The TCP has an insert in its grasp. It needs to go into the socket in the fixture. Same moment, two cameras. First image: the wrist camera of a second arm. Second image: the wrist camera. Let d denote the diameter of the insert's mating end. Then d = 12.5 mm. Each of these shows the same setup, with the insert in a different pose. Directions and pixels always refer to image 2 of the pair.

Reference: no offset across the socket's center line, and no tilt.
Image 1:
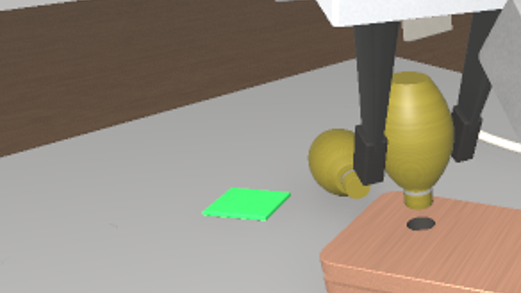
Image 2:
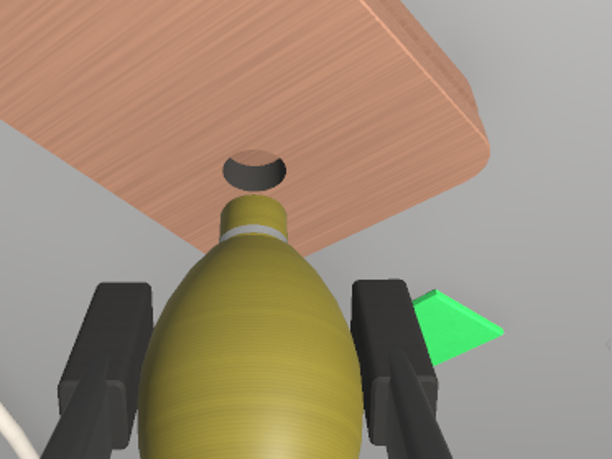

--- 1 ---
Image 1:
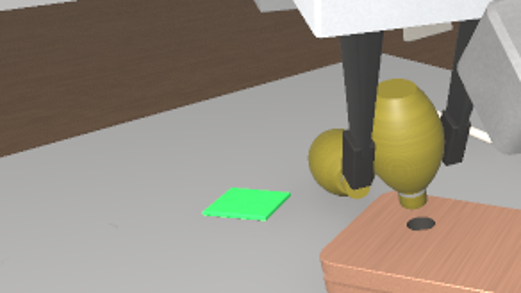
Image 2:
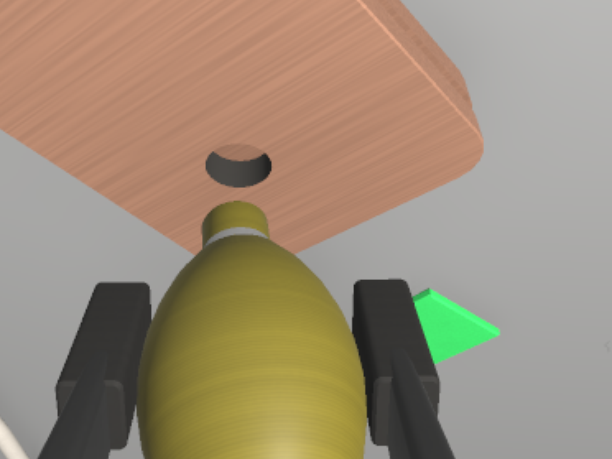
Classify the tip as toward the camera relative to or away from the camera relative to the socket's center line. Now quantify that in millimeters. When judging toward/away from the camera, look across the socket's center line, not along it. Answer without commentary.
away, 7.3 mm

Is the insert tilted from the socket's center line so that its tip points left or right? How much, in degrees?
left, 6 degrees

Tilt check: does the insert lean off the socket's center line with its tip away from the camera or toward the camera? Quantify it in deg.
away, 8 degrees

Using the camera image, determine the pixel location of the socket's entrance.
(238, 166)

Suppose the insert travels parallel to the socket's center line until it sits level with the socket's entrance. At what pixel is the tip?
(236, 190)

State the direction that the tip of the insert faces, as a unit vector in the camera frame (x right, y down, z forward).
[-0.13, -0.54, 0.83]

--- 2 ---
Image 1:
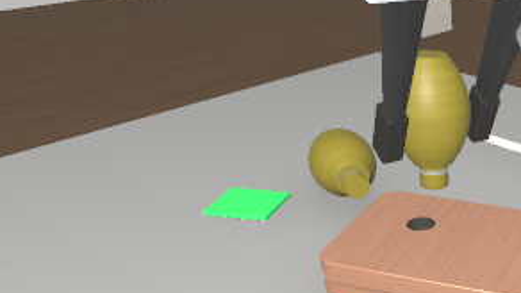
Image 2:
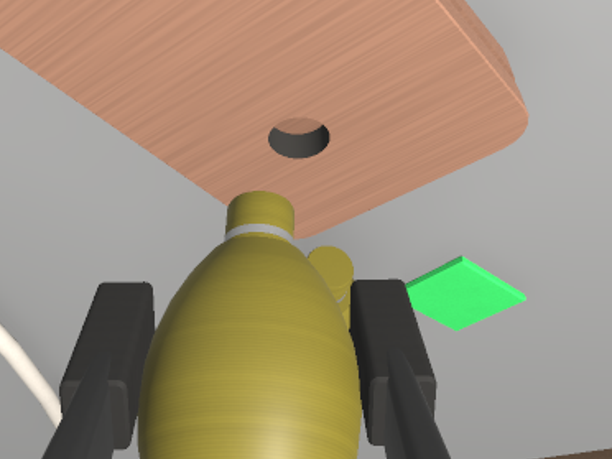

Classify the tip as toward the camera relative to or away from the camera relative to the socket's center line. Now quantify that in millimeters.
toward, 0.9 mm

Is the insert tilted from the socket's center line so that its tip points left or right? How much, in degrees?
right, 3 degrees

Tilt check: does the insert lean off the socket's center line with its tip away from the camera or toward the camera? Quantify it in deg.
toward, 4 degrees

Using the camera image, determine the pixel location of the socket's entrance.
(299, 138)

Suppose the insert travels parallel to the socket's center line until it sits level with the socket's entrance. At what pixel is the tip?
(261, 136)

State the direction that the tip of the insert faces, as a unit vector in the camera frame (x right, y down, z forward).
[0.03, -0.72, 0.70]

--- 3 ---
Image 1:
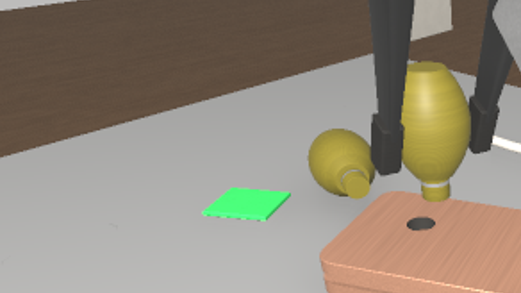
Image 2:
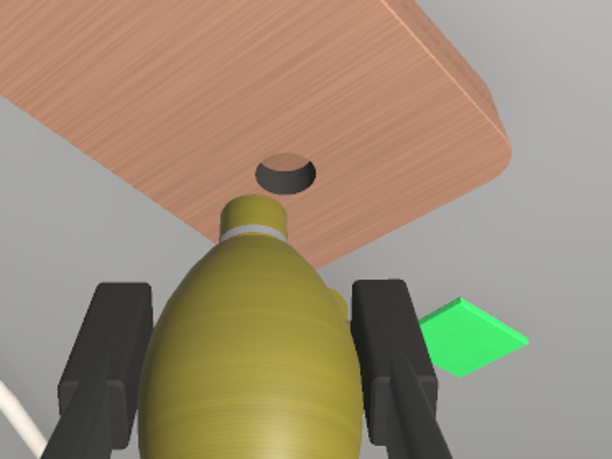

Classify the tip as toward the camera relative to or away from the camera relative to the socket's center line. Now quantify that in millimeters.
toward, 4.9 mm

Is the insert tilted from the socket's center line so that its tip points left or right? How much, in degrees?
0 degrees

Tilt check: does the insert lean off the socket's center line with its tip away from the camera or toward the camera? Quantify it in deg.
toward, 3 degrees

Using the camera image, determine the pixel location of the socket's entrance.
(285, 174)

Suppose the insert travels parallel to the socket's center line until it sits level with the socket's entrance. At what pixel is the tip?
(254, 158)

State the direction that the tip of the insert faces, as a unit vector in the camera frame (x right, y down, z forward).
[-0.02, -0.64, 0.76]
